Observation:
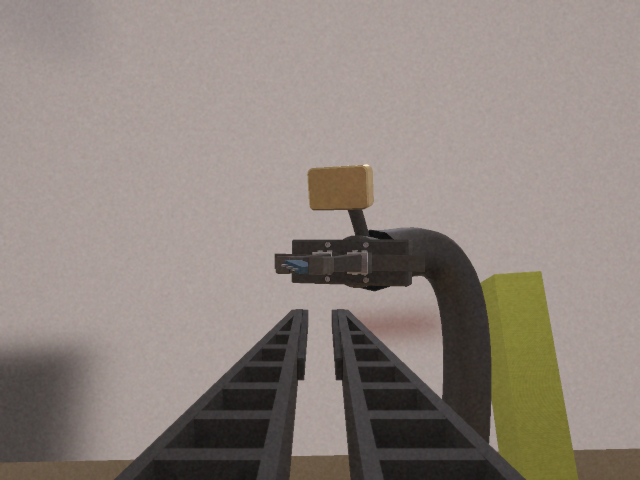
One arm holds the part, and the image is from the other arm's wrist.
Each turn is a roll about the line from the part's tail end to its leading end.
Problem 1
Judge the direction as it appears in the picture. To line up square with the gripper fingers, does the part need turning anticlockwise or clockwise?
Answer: anticlockwise
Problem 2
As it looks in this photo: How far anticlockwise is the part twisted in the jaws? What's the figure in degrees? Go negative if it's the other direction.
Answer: -20
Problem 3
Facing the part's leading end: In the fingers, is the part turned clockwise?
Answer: yes
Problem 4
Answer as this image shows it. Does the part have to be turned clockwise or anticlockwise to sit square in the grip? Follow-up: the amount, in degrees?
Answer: anticlockwise, 20°
